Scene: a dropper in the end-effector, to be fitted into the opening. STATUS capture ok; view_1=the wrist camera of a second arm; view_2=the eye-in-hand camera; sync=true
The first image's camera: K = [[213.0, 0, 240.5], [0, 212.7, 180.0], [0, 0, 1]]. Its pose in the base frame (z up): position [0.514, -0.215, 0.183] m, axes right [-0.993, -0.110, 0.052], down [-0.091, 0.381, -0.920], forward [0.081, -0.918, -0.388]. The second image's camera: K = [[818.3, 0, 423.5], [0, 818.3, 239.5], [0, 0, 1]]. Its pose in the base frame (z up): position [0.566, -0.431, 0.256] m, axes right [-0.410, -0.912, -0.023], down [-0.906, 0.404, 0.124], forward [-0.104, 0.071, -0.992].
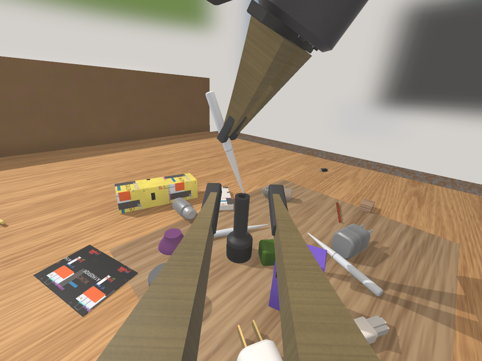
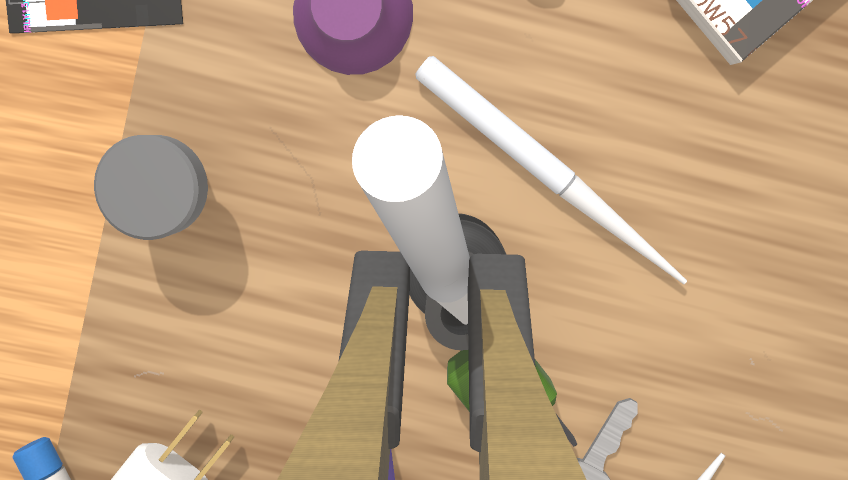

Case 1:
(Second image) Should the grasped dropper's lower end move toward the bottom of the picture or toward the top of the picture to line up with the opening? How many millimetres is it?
up, 0.5 mm
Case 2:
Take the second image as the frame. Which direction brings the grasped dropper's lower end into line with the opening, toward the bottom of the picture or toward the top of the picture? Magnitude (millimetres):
up, 0.5 mm
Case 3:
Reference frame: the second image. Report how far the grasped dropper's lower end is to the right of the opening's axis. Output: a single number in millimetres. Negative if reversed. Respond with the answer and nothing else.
0.8
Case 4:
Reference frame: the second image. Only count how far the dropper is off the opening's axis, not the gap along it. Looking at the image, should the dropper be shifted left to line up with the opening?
Yes
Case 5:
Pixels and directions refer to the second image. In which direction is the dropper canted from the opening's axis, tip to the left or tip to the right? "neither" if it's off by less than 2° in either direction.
right
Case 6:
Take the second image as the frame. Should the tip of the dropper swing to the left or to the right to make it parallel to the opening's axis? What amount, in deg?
left, 5°
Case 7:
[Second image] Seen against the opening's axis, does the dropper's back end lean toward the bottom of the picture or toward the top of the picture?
up
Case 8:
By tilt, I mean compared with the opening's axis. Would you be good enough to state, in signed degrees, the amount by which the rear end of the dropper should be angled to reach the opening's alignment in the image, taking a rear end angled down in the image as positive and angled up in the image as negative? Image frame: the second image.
+21°
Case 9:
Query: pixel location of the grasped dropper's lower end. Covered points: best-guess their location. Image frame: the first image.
(243, 192)
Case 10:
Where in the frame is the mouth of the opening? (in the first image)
(242, 196)
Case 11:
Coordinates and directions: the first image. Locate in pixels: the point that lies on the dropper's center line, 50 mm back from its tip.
(228, 148)
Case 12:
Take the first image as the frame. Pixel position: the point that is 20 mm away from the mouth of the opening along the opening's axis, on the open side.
(243, 178)
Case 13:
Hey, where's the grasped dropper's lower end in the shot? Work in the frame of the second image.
(465, 320)
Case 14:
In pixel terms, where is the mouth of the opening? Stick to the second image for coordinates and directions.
(461, 314)
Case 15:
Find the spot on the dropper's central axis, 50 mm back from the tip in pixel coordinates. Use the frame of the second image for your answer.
(445, 274)
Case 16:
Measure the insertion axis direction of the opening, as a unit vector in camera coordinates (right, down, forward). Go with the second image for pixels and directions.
[0.02, -0.12, 0.99]
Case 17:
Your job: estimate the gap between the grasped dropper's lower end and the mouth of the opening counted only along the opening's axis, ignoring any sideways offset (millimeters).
3.5 mm
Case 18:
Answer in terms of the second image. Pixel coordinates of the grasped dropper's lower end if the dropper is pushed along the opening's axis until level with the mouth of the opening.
(465, 317)
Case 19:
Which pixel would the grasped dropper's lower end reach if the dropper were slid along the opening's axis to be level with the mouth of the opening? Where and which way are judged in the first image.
(243, 195)
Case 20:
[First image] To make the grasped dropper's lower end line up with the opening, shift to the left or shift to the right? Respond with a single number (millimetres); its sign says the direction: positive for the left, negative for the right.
0.9
